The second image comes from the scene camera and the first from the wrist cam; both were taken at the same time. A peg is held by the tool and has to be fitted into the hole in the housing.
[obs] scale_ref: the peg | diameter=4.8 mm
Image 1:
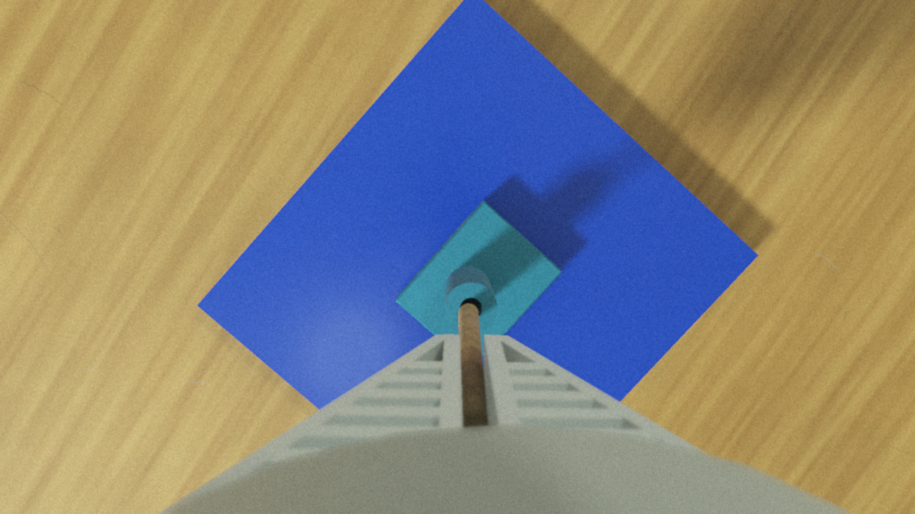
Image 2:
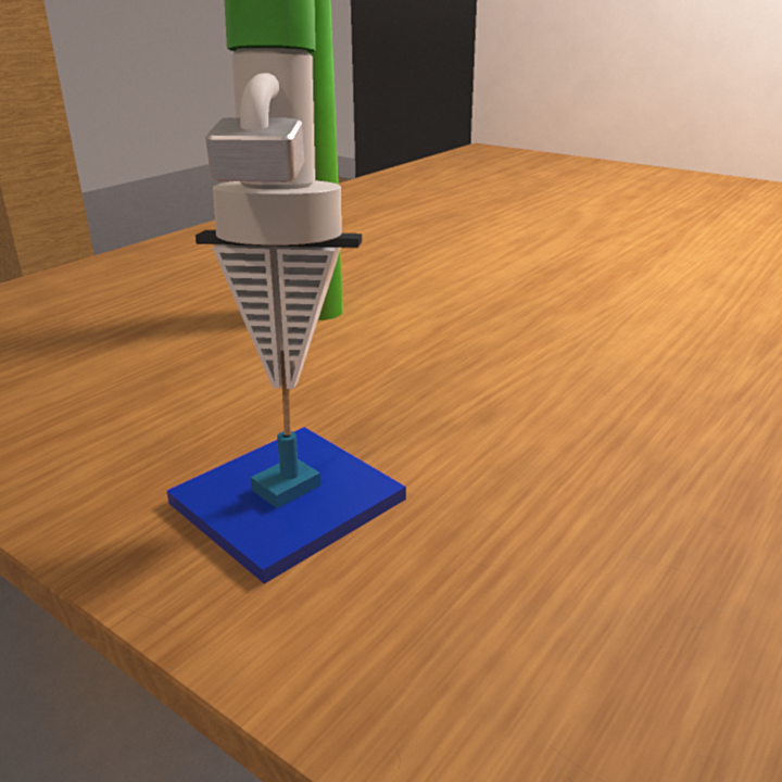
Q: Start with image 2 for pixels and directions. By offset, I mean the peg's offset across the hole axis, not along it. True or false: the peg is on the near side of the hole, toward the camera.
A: False
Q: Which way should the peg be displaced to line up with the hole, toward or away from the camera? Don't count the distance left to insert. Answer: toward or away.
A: toward
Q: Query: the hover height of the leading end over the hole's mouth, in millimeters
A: 0 mm
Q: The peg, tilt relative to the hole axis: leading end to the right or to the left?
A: Left
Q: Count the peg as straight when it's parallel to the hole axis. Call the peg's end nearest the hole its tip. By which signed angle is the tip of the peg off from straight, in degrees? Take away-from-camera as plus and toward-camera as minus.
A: -7°
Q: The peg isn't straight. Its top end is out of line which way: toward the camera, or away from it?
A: away
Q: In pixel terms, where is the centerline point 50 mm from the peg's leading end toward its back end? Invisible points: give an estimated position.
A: (284, 364)
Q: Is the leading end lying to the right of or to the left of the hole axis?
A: Right
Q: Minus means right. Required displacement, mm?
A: 1 mm
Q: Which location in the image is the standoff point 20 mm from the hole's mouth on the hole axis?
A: (284, 410)
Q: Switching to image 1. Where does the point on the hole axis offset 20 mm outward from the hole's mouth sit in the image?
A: (473, 325)
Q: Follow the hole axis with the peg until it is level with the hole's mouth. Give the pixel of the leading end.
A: (468, 312)
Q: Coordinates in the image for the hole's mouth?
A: (471, 308)
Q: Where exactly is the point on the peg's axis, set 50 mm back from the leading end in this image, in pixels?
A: (472, 399)
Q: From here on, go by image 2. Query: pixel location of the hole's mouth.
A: (286, 435)
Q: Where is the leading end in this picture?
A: (287, 434)
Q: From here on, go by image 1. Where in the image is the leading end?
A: (468, 312)
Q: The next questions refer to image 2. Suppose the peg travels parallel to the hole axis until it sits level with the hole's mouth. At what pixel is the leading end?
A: (287, 435)
